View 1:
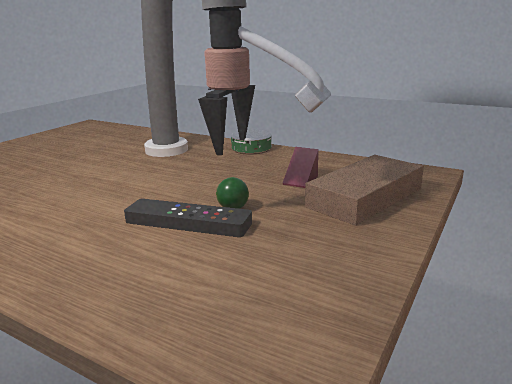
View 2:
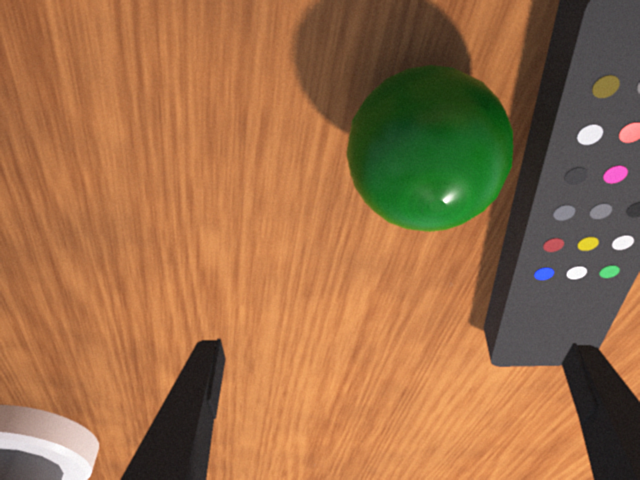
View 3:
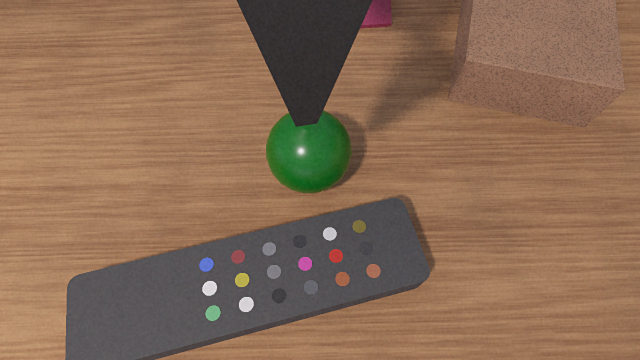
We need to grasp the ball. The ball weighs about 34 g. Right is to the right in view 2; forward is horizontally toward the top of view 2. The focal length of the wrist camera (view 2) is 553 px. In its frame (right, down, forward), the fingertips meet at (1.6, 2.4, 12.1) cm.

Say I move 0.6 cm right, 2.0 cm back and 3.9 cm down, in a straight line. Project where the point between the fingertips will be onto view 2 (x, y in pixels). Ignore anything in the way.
(396, 272)

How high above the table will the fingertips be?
5.1 cm

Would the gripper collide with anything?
No

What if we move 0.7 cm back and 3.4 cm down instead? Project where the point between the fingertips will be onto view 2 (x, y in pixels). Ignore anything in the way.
(382, 255)

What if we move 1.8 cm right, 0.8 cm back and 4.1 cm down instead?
(444, 241)

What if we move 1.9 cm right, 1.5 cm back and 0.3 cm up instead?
(470, 396)

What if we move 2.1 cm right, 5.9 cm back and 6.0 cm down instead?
(424, 299)

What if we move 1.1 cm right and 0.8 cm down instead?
(438, 321)

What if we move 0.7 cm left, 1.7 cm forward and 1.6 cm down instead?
(365, 242)

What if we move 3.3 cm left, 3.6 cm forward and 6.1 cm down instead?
(258, 56)
